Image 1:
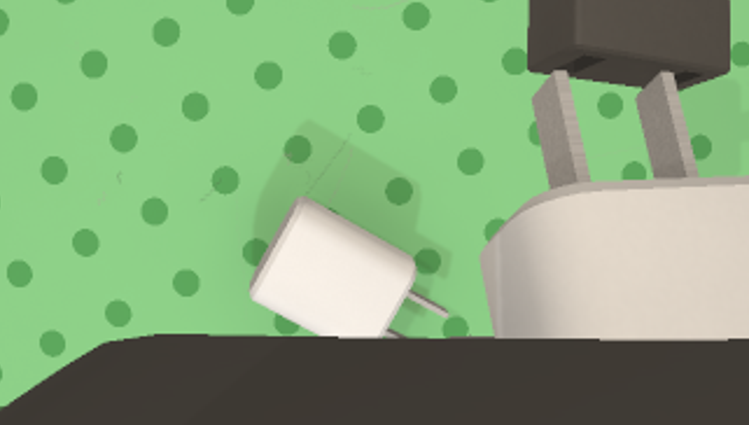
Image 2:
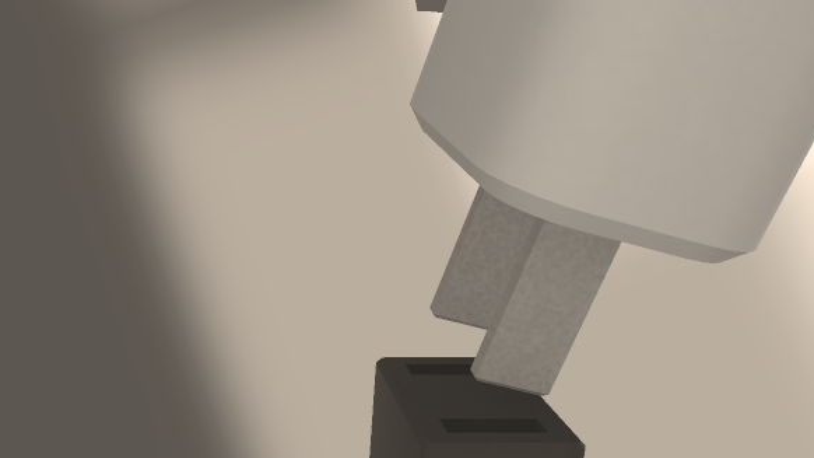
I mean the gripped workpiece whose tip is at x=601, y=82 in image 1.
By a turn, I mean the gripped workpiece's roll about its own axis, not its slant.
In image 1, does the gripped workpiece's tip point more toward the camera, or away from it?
away
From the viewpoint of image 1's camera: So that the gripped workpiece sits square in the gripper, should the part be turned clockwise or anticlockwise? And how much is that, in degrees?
28° anticlockwise
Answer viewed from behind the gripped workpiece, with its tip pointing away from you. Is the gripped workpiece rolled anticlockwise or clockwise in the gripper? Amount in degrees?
28° clockwise
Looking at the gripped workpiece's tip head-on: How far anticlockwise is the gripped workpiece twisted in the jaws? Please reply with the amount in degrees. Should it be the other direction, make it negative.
+28
